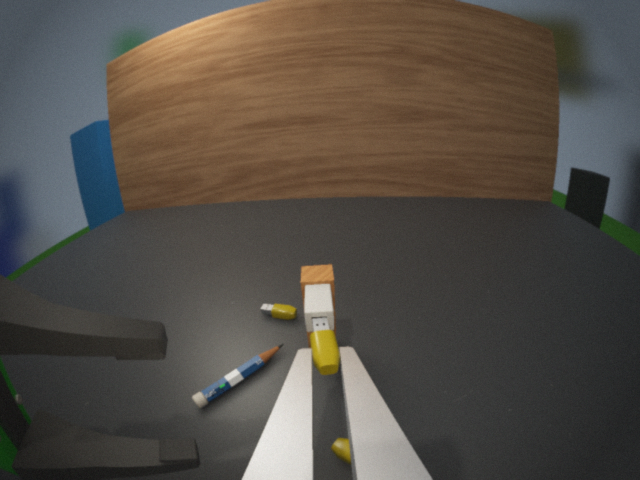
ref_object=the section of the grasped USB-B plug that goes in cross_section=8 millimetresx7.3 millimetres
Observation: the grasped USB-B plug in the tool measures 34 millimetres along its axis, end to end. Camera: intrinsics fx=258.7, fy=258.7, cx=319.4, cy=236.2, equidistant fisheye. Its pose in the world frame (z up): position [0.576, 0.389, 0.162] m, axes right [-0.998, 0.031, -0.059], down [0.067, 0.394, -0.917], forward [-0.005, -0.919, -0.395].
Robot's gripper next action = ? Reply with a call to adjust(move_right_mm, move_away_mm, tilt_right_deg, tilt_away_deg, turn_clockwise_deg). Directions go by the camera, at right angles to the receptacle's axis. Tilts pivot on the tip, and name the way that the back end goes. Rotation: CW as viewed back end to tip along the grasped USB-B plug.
adjust(0.1, 0.0, -6, 0, -2)
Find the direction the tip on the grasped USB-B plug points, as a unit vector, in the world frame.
[0.10, -1.00, 0.00]
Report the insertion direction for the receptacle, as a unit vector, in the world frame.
[0.00, -1.00, 0.00]
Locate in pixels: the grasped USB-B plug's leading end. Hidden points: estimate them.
(319, 322)
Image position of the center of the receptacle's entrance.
(319, 321)
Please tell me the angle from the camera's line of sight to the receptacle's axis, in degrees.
42 degrees
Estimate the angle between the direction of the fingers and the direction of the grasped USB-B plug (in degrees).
6 degrees
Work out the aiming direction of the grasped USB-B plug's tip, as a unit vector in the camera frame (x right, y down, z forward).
[-0.13, -0.38, 0.91]
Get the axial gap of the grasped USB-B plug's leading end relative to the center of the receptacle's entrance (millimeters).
0.5 mm
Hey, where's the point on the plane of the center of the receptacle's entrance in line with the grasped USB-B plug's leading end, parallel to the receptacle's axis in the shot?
(319, 322)
